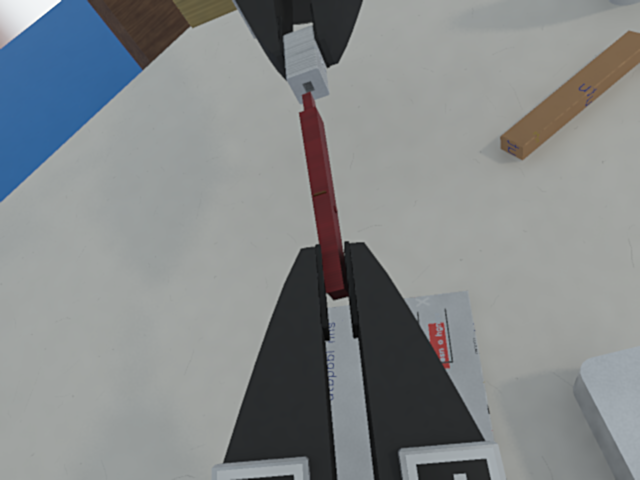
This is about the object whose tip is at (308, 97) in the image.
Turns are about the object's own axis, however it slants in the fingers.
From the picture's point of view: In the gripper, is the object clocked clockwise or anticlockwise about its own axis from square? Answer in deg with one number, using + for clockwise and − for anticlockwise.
-15
